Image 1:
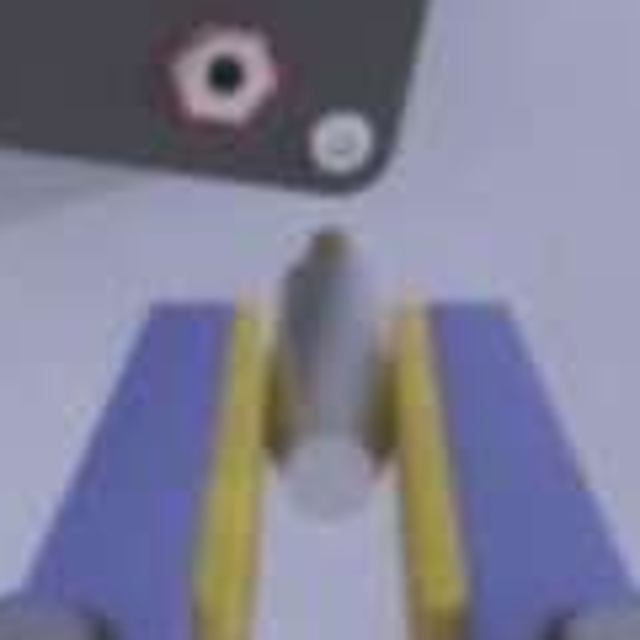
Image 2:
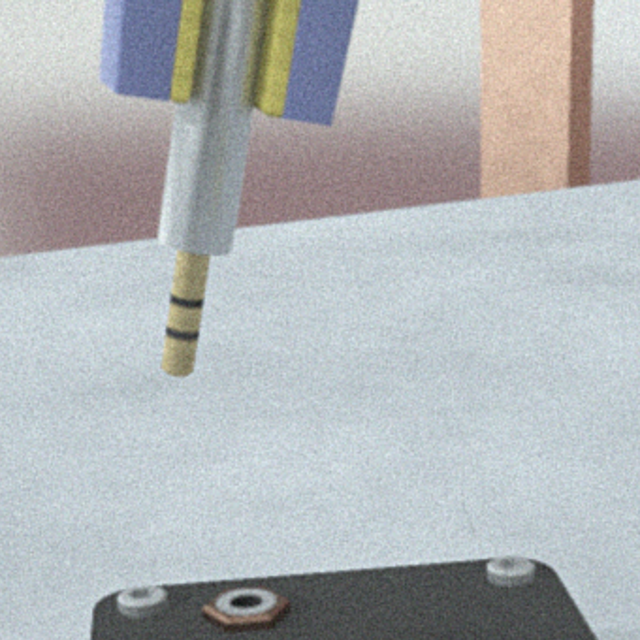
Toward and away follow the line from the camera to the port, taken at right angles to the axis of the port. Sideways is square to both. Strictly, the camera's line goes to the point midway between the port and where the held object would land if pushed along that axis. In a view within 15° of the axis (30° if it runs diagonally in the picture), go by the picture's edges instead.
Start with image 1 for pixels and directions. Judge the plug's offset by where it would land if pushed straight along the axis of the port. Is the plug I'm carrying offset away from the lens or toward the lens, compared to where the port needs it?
It's offset away from the lens.

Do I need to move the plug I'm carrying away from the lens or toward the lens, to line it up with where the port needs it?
I need to move it toward the lens.

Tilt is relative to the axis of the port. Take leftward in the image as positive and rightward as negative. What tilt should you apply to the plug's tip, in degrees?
8.0°

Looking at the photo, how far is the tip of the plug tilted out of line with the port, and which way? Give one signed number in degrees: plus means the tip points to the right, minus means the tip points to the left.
8.0°

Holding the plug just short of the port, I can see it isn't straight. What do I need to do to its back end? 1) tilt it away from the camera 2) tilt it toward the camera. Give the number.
1

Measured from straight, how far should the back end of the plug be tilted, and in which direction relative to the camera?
9.2°, away from the camera

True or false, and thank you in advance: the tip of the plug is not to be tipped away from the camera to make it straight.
True
